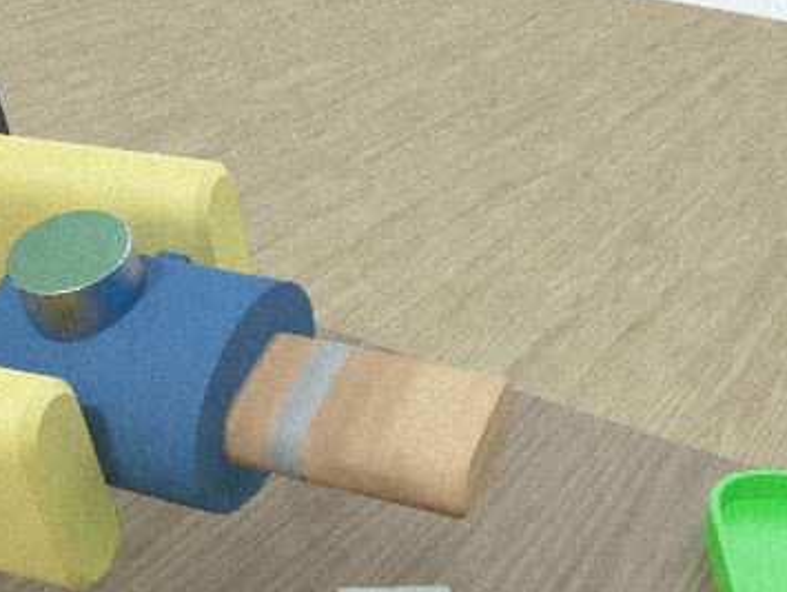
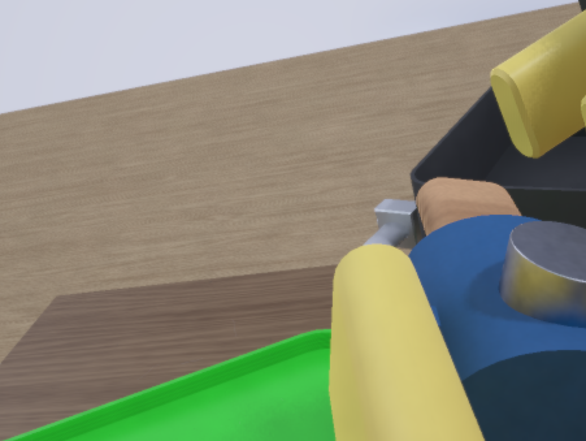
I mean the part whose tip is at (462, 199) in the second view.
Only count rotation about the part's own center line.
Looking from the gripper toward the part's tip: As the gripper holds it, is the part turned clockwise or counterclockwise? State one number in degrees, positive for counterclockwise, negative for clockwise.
-4.5
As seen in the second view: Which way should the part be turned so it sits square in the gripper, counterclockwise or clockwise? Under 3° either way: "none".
counterclockwise
